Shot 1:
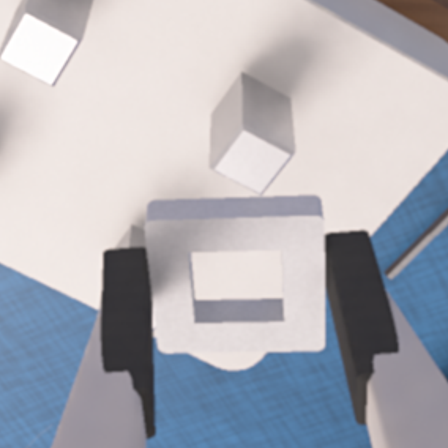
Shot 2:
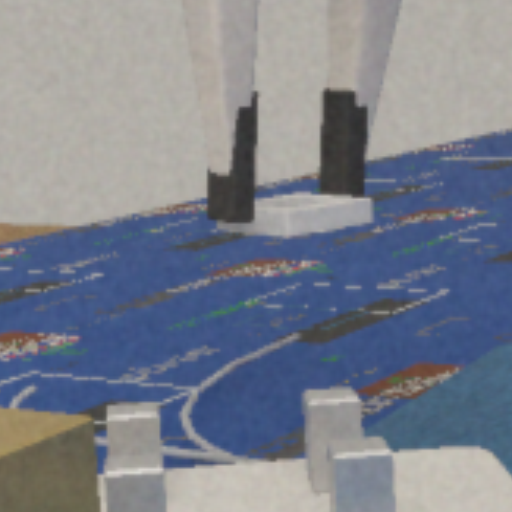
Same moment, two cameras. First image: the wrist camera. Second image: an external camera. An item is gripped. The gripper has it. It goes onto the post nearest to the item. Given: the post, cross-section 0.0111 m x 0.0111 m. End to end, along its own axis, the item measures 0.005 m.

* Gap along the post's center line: 36.0 mm
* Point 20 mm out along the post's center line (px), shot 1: (254, 231)
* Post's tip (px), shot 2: (331, 393)

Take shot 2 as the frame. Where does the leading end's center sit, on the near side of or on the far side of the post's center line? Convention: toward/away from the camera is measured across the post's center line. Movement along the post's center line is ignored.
Far side

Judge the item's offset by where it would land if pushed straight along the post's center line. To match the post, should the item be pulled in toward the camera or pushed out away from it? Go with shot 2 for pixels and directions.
Pulled in

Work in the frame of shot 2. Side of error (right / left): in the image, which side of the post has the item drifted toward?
Left
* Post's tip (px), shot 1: (252, 162)
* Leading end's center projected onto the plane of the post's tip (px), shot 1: (235, 133)
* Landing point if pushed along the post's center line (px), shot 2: (303, 392)
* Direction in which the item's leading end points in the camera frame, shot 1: [0.09, -0.52, 0.85]
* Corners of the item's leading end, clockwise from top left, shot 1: (146, 198), (321, 193), (322, 326), (160, 329)

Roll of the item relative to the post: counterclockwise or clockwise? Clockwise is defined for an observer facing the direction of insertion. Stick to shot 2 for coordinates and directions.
Counterclockwise
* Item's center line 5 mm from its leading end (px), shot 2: (293, 203)
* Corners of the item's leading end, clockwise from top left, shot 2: (214, 230), (300, 216), (375, 223), (287, 238)
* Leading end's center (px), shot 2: (294, 226)
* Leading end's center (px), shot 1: (236, 264)
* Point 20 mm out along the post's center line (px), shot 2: (326, 301)
